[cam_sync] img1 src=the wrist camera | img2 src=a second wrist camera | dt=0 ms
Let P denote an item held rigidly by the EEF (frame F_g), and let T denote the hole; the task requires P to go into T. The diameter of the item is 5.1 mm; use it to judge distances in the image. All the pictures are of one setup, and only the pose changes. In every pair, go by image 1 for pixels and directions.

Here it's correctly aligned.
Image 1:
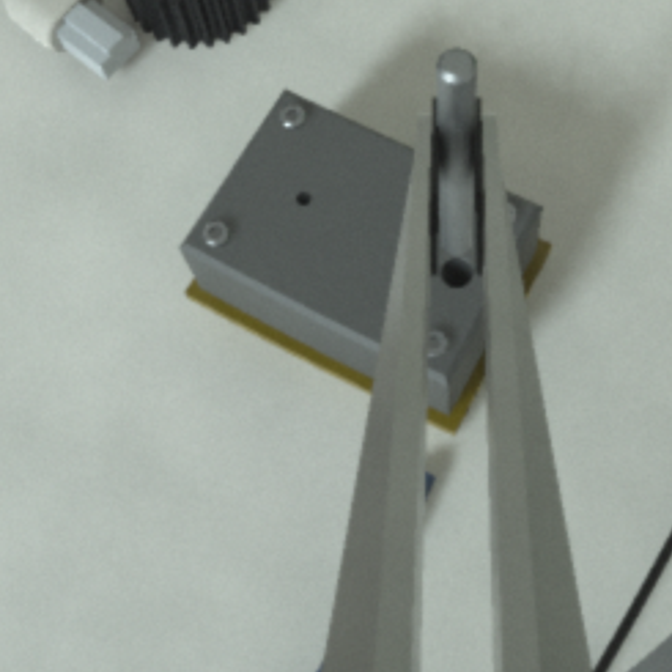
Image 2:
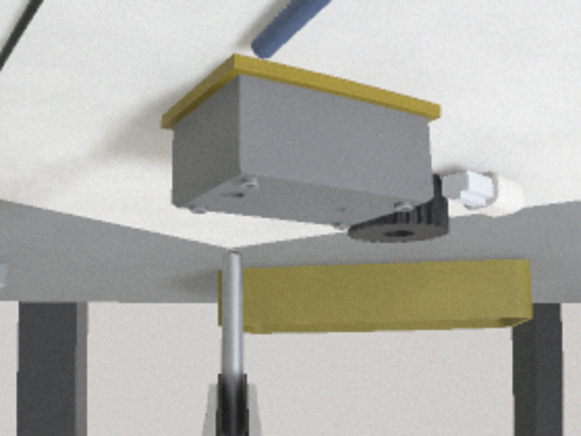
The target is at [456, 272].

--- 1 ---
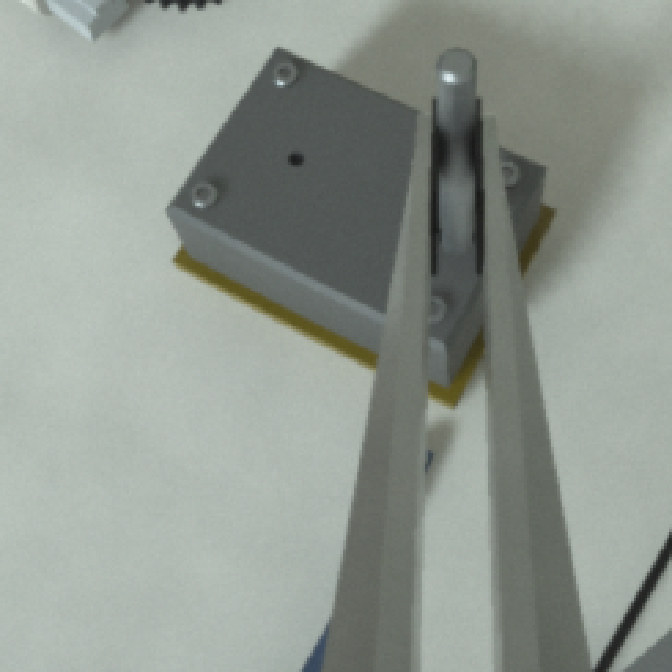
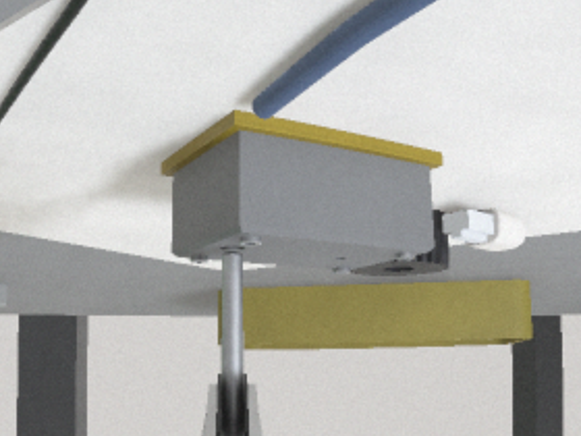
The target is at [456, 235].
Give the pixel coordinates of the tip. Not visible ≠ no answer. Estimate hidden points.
[456, 243]

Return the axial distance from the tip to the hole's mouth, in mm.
1.4 mm

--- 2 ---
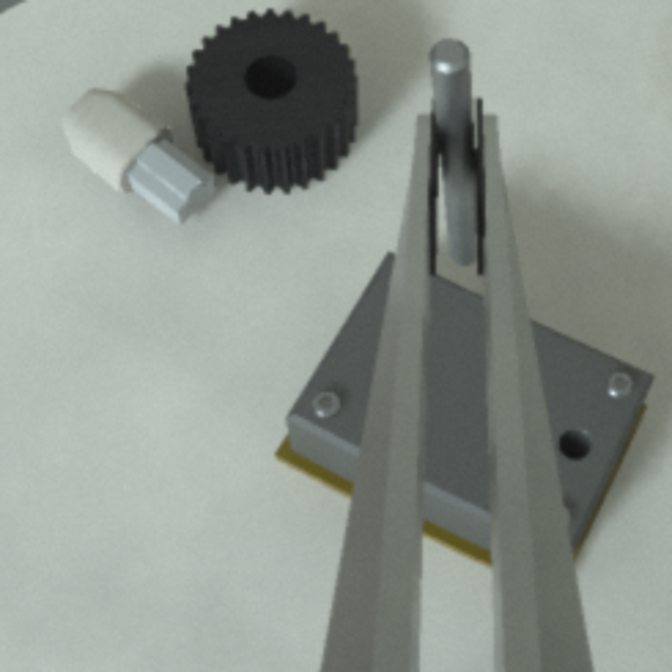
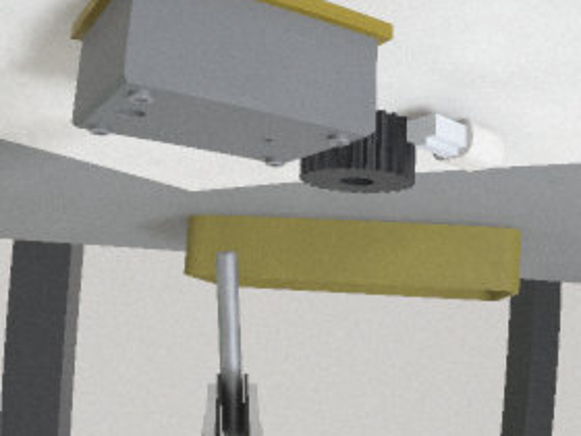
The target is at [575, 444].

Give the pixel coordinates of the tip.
[465, 253]

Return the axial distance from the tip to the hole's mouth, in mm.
24.6 mm

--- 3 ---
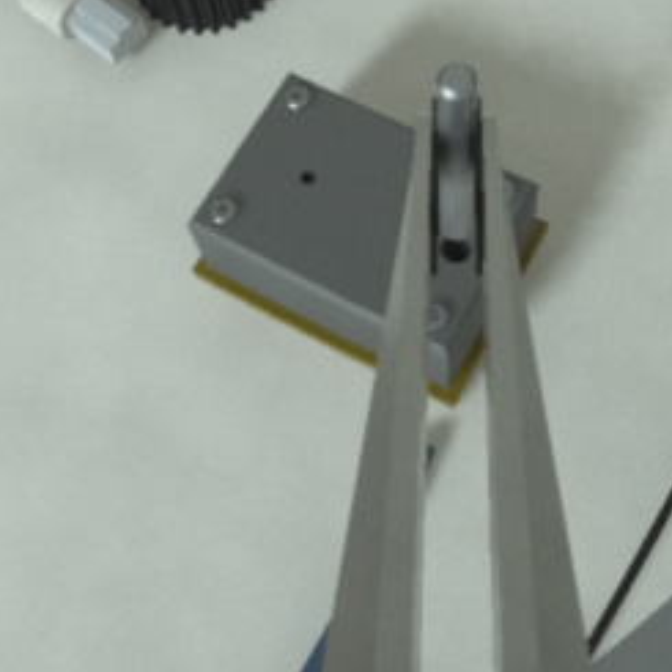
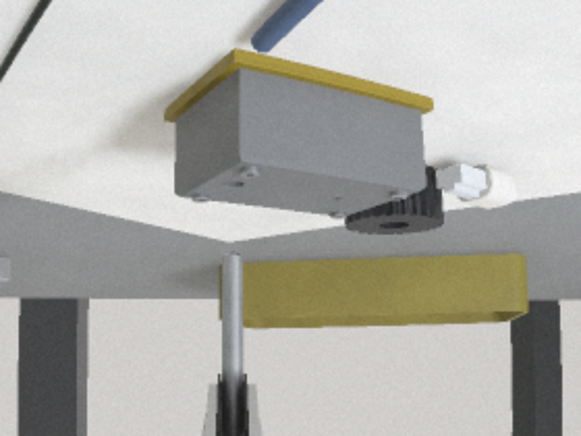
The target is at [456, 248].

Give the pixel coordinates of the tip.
[456, 227]

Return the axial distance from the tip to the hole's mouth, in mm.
18.7 mm

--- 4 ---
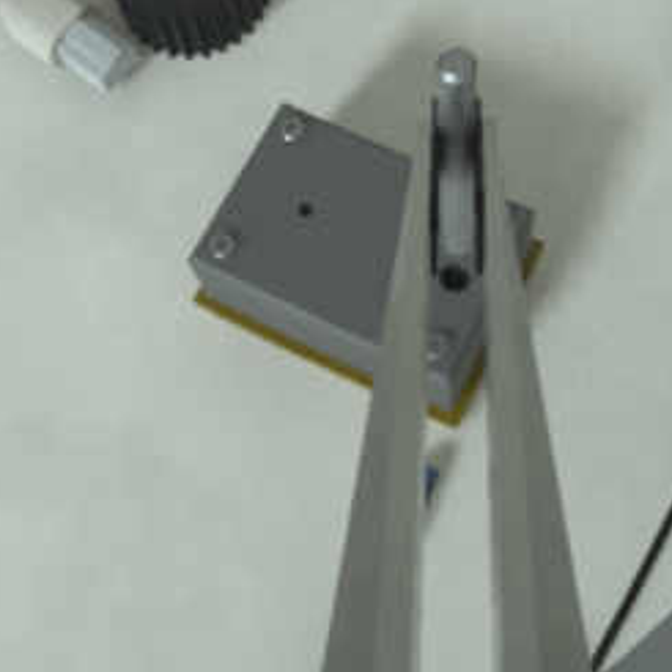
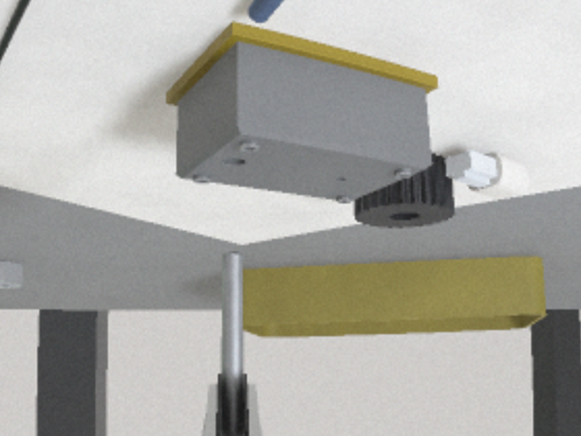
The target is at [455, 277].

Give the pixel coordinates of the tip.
[456, 243]

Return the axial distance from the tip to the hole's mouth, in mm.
23.4 mm
